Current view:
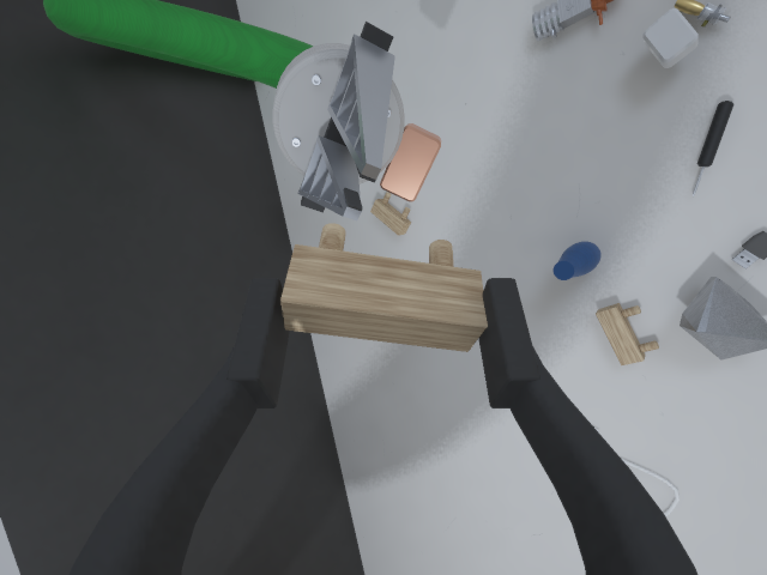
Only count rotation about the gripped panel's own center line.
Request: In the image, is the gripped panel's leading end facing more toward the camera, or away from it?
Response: away

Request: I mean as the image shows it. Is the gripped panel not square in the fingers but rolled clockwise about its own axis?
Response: yes

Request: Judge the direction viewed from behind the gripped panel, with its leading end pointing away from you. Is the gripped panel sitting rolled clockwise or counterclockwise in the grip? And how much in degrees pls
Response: 9° clockwise
